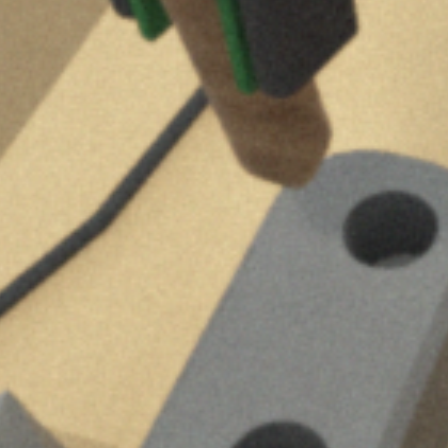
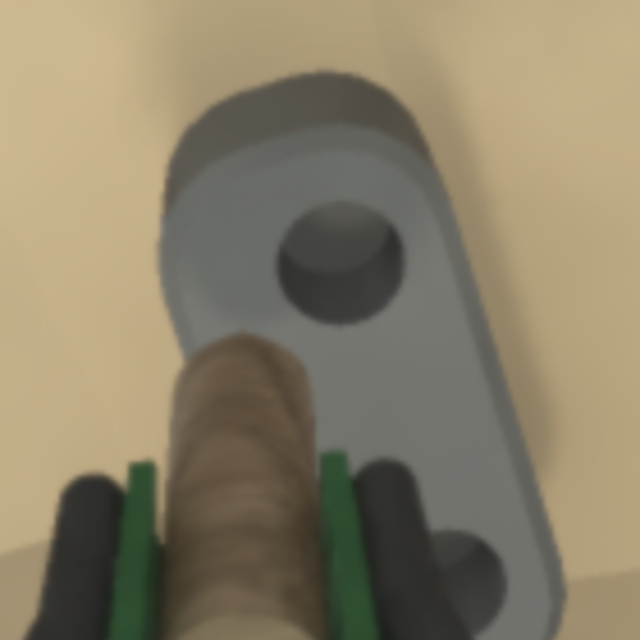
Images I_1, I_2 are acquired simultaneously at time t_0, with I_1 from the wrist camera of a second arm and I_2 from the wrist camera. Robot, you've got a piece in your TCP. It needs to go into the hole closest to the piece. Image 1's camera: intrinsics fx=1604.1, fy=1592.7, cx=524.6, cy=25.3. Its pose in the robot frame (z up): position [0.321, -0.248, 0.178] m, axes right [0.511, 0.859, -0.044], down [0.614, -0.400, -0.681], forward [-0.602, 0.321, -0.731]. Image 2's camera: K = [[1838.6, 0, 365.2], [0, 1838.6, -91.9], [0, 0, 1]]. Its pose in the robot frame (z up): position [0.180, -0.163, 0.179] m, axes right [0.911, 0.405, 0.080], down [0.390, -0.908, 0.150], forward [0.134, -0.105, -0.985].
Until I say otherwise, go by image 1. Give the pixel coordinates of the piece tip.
(296, 171)

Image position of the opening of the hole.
(390, 229)

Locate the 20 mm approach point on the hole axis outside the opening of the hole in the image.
(371, 123)

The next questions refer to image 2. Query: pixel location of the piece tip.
(242, 358)

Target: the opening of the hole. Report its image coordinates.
(341, 264)

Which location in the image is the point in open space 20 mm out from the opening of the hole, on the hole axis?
(358, 350)

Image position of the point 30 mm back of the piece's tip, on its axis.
(242, 573)

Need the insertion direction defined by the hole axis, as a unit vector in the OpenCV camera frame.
[-0.08, -0.15, 0.99]

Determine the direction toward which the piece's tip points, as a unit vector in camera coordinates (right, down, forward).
[-0.07, -0.25, 0.97]

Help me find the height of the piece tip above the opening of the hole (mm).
9.7 mm

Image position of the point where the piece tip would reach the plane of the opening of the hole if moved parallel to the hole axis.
(240, 315)

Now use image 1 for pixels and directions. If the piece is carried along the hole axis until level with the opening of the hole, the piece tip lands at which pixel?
(308, 221)

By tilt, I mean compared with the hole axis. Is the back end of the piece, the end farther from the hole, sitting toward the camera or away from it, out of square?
Toward the camera

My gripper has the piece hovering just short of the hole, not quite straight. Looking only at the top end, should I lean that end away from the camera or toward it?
Away from the camera.

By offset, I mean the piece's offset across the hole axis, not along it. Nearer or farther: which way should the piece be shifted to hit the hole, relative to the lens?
Nearer

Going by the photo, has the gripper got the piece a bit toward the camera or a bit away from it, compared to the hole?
A bit away from the camera, 3.9 mm.

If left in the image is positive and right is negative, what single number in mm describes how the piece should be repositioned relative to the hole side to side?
-9.3 mm
